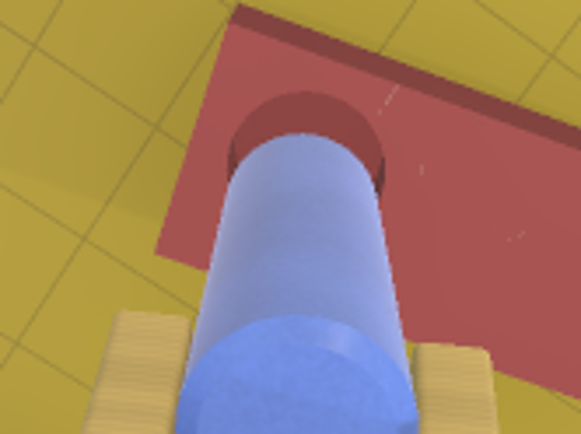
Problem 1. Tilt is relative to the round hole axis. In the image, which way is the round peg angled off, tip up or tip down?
Tip down

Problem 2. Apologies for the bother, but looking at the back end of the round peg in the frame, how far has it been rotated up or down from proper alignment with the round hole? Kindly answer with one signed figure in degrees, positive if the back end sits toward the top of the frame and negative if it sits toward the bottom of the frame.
+2°

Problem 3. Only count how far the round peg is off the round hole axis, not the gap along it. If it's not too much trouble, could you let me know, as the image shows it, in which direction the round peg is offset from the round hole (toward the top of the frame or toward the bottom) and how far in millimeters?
Toward the top of the frame, 2.3 mm

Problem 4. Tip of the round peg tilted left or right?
Left

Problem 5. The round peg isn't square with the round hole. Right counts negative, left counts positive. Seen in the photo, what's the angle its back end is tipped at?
-2°

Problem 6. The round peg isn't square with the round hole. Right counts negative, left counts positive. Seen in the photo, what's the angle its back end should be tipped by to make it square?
2°
